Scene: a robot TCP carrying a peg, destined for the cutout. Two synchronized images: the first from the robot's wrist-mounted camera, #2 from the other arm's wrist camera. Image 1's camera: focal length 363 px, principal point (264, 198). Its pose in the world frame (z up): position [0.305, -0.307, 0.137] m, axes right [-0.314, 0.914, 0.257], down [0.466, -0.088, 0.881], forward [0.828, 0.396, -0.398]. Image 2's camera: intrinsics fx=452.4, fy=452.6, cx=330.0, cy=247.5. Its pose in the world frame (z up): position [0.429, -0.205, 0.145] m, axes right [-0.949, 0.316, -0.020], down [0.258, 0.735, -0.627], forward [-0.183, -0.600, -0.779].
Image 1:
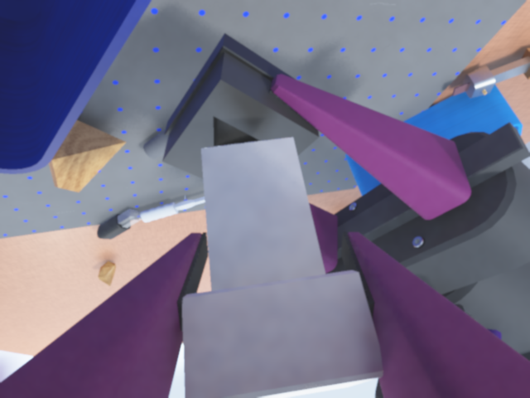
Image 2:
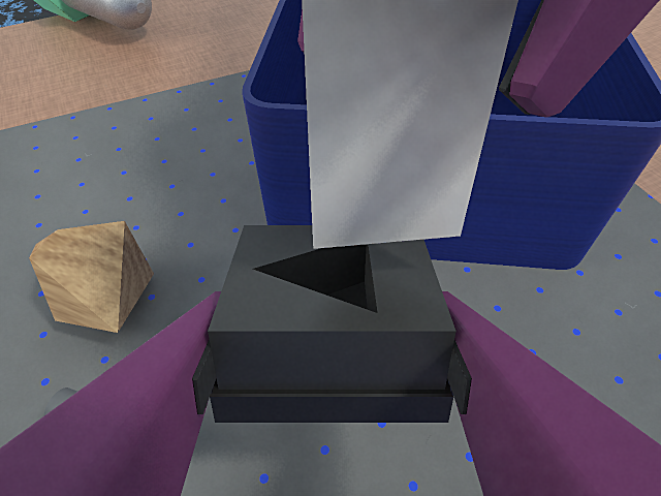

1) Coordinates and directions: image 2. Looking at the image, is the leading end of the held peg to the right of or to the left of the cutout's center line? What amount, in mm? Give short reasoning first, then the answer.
Tip at (379, 218), cutout at (331, 268)
Gap along the axis ≈ 12.0 mm
Pushed straight in, it lands at (376, 266)
Its miss has a component of 44.4 px right
Scale that way ≈ 4.52 px/mm
Offset = 44.4 / 4.52 = 9.8 mm
Answer: 9.8 mm right

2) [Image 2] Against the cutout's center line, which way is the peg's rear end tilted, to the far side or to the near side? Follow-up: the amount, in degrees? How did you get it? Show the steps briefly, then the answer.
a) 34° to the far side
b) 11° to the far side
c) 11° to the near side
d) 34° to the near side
If it were straight, the peg would be seen about 63° from end-on
It's seen about 52° from end-on
Its rear end leans 63 - 52 = 11° to the near side, so its tip points to the far side
Answer: c

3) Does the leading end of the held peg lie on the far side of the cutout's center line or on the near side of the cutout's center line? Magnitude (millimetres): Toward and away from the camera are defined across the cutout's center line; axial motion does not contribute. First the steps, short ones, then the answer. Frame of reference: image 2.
Image 2: tip at (379, 218), cutout at (331, 268)
Image 1: tip at (248, 157), cutout at (237, 149)
Let g be the gap along the axis, d the offset away from image 2's camera, and s the offset to the right in image 2
s ≈ 9.8 mm
In image 2 it looks 10.6 mm out along the axis: 0.83 g + 0.56 d - 0.03 s = 10.6
In image 1 it looks 2.1 mm out along the axis: 0.71 g - 0.38 d - 0.59 s = 2.1
Solving: g = 12.0 mm, d = 1.7 mm
Answer: 1.7 mm to the far side

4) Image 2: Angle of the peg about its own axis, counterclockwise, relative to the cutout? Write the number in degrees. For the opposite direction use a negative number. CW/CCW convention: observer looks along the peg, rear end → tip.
37

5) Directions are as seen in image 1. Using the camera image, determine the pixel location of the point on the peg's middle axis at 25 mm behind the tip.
(258, 223)

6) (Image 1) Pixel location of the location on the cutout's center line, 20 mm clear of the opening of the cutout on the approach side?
(234, 192)

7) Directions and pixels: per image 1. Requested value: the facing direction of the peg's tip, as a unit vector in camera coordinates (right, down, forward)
[-0.14, -0.86, 0.50]

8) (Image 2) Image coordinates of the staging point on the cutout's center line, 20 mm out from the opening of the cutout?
(331, 184)

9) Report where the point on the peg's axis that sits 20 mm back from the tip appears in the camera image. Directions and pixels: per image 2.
(386, 130)

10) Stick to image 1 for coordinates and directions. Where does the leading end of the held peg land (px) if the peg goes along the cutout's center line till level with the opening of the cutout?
(249, 132)
